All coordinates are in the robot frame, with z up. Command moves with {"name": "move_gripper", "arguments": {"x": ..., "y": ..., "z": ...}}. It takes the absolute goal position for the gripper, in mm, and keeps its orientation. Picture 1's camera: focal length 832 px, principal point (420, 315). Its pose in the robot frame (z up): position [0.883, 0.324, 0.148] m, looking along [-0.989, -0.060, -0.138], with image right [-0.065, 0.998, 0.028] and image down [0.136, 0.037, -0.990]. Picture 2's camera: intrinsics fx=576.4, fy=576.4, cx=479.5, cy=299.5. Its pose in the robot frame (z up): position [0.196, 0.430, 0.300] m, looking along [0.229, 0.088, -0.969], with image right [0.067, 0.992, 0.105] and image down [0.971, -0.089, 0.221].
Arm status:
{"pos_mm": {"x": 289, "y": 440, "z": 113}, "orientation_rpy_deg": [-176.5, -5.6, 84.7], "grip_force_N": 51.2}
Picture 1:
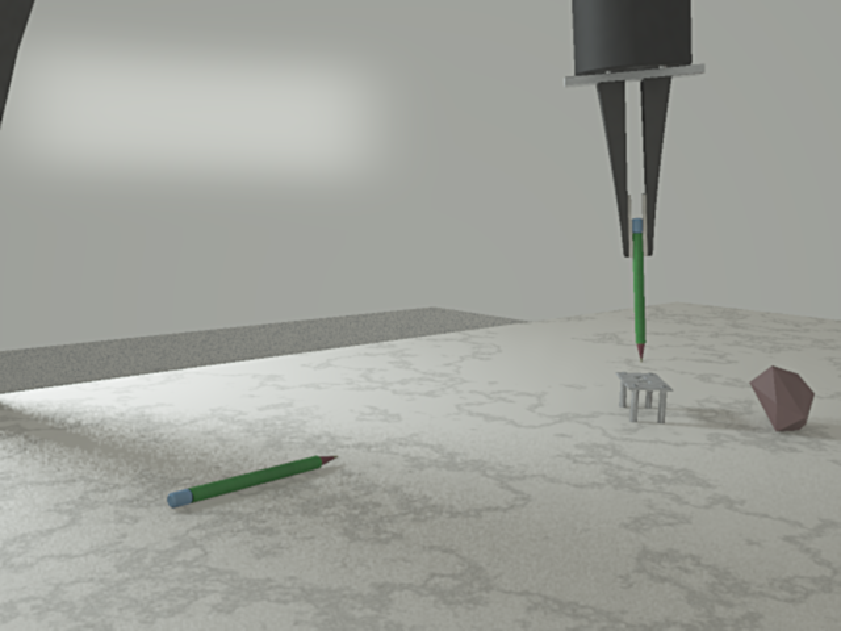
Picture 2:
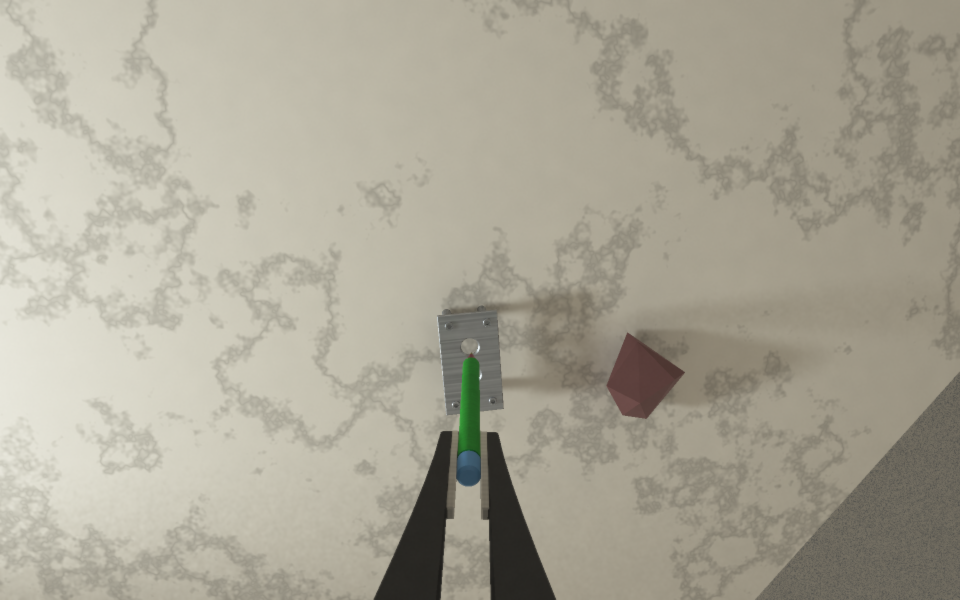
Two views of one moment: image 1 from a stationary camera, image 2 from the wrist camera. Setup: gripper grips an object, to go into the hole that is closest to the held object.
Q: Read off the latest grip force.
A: 51.2 N

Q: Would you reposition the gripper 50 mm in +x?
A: {"name": "move_gripper", "arguments": {"x": 339, "y": 440, "z": 113}}
